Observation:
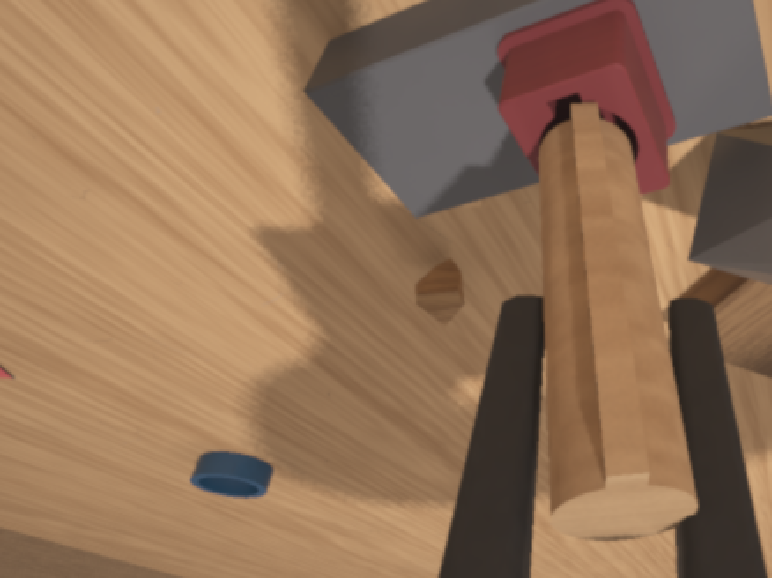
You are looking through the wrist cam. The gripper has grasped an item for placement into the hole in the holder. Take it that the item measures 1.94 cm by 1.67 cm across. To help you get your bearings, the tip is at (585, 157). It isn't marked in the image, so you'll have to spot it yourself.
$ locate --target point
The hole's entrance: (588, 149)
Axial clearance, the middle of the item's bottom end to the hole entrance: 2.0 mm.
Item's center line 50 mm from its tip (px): (611, 398)
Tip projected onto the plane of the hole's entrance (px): (585, 150)
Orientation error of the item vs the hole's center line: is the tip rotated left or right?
Left
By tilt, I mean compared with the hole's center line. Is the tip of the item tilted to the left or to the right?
The tip is tilted to the left.
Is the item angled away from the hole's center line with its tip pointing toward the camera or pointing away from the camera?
Away
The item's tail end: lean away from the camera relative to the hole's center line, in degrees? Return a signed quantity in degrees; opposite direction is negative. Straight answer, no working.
-3
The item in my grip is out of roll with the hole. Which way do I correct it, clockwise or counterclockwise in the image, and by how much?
Counterclockwise, by 21°.
